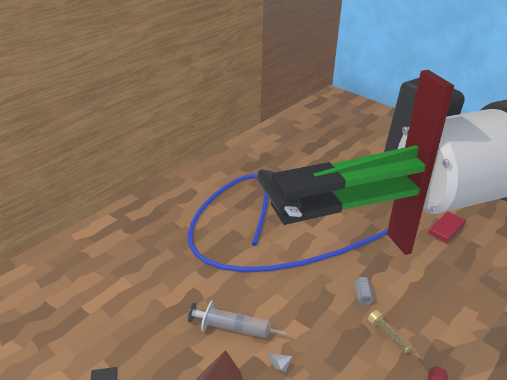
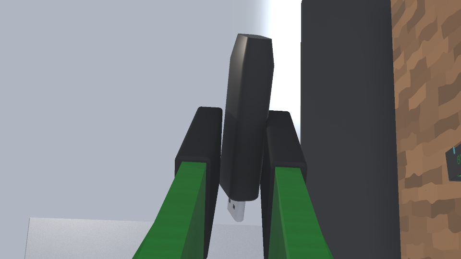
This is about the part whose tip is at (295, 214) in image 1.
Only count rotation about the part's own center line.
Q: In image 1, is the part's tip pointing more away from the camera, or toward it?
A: Toward
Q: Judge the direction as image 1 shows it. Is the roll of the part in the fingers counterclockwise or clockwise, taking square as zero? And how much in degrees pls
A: 20 degrees clockwise
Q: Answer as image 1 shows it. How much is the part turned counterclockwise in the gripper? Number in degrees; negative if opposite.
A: -20
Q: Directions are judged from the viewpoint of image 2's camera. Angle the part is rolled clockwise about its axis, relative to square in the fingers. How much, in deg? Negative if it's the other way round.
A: -20
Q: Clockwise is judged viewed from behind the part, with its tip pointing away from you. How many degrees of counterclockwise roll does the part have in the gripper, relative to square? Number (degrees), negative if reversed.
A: 20
